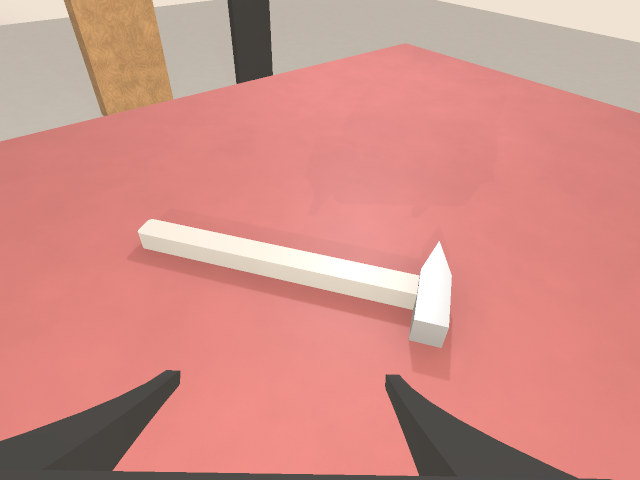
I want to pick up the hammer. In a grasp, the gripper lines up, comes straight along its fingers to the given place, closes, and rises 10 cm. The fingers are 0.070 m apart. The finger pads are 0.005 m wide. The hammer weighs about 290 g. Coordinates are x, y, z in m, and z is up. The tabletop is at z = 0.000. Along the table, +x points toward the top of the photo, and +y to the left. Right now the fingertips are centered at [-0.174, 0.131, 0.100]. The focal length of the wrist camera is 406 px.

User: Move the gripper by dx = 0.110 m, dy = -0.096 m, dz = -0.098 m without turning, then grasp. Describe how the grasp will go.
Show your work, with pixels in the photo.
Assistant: Open fingertips: [385, 313] and [483, 315]
Their height above the table: 0.003 m
Way in: clear.
The fingers overlap it by 0.032 m from their tips.
Width at the pads: 0.026 m
Once gripped, the pads press on it head-on.
Weight: about 290 g
Center of mass: [406, 290]
The pads can hold that.
Answer: It's held firmly, and lifts cleanly.

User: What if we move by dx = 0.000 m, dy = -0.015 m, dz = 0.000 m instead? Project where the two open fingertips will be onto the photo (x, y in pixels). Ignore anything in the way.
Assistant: [225, 377] and [429, 381]

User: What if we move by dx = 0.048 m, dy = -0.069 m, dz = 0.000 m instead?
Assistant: [368, 279] and [529, 282]
